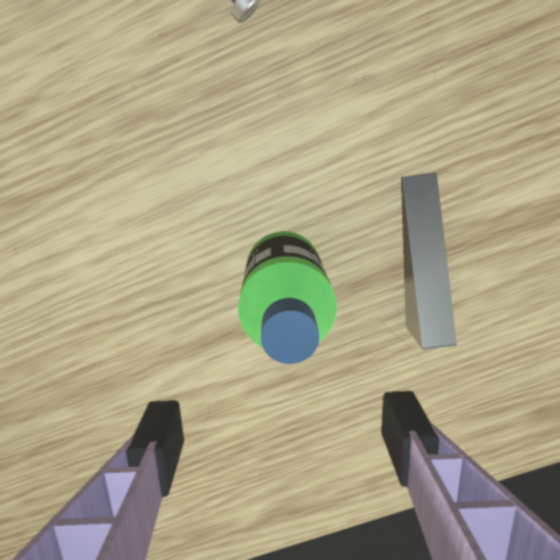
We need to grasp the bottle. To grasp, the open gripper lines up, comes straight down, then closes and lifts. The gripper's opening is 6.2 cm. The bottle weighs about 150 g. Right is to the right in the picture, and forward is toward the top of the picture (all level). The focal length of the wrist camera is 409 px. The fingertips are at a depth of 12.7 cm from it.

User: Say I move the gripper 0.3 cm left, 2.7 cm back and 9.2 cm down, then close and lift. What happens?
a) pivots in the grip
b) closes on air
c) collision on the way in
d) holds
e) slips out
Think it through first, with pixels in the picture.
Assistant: Open fingertips: [215, 353] and [328, 348]
Their height above the table: 9.0 cm
Way in: clear.
The fingers overlap it by 2.5 cm from their tips.
They meet a corner or a slope.
That's too steep for friction to hold.
Answer: e

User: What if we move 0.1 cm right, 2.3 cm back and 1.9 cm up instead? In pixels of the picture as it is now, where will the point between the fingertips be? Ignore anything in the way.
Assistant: [288, 527]

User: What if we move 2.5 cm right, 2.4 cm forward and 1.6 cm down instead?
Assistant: [355, 324]

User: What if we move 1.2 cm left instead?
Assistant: [243, 417]

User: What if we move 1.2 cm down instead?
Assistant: [281, 394]

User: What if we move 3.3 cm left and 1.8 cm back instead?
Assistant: [180, 466]
